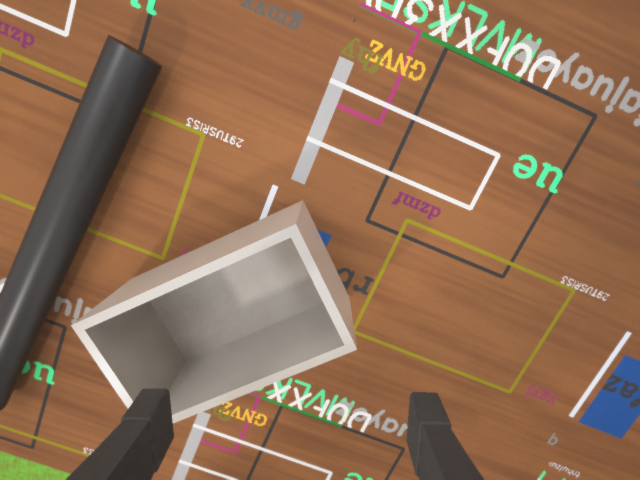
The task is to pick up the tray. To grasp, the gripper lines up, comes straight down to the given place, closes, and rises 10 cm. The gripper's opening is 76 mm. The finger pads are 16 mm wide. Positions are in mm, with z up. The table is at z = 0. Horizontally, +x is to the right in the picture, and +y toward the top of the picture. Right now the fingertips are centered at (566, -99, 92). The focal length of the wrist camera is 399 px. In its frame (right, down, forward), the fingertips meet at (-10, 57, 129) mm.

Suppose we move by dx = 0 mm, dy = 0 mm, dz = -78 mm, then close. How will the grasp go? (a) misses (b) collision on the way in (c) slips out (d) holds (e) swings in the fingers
d

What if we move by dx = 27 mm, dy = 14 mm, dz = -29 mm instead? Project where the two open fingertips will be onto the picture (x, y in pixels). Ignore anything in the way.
(265, 330) and (464, 333)
